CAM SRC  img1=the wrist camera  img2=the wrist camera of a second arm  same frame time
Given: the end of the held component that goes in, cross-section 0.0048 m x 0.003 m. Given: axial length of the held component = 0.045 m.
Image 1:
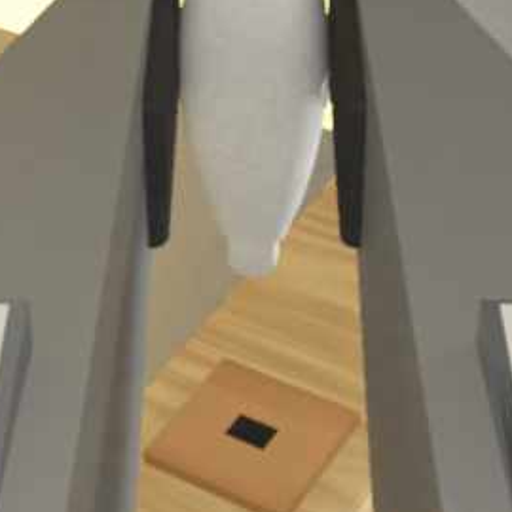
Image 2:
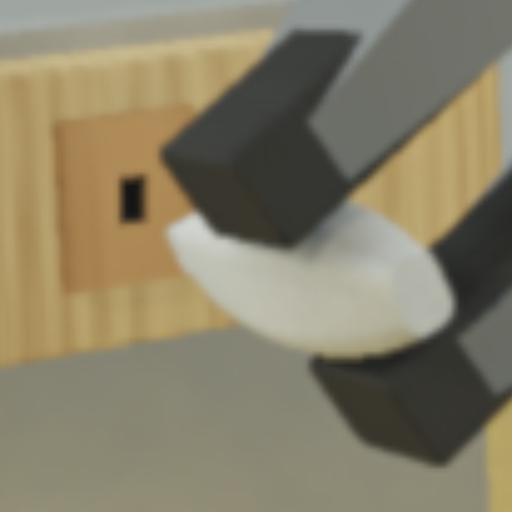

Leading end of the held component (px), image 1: (253, 269)
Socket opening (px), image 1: (251, 431)
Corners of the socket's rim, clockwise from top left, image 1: (240, 413), (279, 429), (263, 450), (223, 433)
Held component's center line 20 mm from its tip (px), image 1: (253, 112)
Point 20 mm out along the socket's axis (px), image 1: (234, 295)
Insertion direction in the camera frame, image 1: [0.09, 0.83, 0.56]
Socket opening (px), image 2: (133, 199)
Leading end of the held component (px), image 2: (181, 243)
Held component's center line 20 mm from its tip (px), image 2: (278, 263)
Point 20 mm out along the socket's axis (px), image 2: (233, 226)
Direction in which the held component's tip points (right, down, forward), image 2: [-0.44, -0.01, 0.90]
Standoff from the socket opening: 0.019 m
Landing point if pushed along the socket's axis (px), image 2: (89, 216)
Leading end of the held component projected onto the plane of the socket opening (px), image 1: (268, 396)
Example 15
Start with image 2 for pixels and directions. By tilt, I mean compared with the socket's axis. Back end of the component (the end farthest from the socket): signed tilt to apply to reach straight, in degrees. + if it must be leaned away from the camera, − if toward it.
5°
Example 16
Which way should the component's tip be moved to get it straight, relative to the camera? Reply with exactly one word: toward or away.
toward
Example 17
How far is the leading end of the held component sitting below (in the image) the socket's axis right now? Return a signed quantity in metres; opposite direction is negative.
0.003
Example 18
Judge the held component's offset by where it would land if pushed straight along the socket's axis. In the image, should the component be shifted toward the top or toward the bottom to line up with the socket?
Toward the top
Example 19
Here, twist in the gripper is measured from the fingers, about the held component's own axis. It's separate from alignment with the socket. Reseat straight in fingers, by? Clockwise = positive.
-11°
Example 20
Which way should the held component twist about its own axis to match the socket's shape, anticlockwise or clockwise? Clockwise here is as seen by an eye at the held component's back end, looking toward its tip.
Clockwise
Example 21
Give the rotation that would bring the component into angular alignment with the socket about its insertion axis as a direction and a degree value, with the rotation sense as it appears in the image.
clockwise 22 deg
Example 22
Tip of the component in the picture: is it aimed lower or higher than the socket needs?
lower
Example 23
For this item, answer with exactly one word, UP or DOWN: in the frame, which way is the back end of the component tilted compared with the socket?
UP
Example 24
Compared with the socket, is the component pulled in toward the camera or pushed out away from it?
Pulled in
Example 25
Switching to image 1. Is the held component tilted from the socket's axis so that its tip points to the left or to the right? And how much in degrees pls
5 degrees left
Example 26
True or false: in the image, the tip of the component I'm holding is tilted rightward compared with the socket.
False
